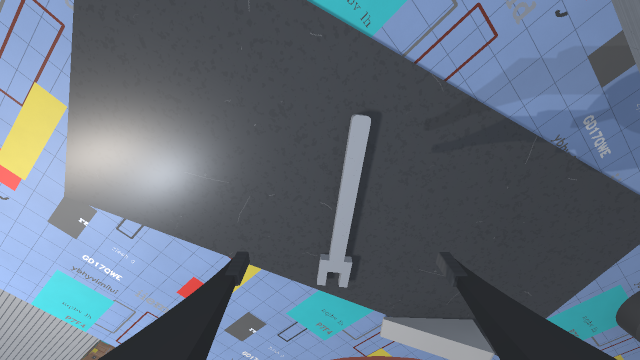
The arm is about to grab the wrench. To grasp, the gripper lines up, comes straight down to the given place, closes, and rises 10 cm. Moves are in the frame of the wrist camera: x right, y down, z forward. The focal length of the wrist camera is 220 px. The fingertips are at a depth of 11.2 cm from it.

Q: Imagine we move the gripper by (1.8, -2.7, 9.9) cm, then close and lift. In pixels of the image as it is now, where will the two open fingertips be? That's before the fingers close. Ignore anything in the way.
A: (301, 192) and (401, 192)

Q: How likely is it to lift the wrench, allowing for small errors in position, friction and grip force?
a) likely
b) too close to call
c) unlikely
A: b
